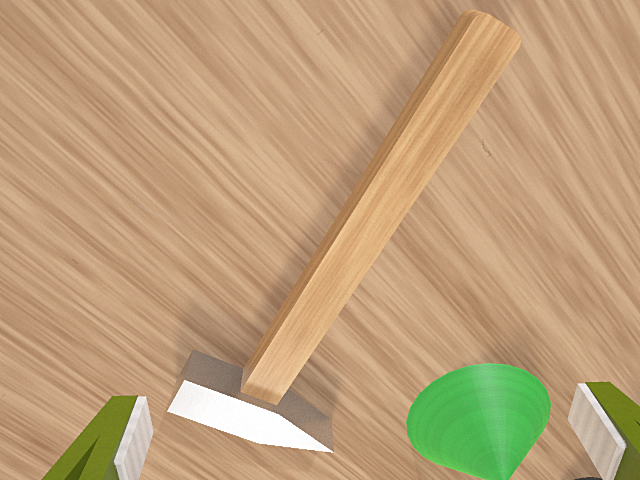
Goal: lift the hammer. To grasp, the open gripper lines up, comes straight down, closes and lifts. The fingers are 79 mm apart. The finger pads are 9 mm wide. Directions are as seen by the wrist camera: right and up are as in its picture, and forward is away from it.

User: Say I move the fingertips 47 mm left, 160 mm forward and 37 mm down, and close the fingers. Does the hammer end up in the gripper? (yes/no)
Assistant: yes

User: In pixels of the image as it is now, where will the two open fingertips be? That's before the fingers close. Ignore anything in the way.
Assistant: [158, 382] and [320, 377]

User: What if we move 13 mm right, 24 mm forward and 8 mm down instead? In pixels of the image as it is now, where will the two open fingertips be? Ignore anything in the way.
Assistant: [239, 414] and [575, 404]

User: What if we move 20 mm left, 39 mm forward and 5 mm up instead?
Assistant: [121, 344] and [425, 336]

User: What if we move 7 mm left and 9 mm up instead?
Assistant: [114, 364] and [536, 353]

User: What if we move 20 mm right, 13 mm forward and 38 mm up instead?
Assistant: [263, 211] and [633, 203]

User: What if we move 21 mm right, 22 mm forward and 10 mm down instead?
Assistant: [273, 424] and [615, 413]
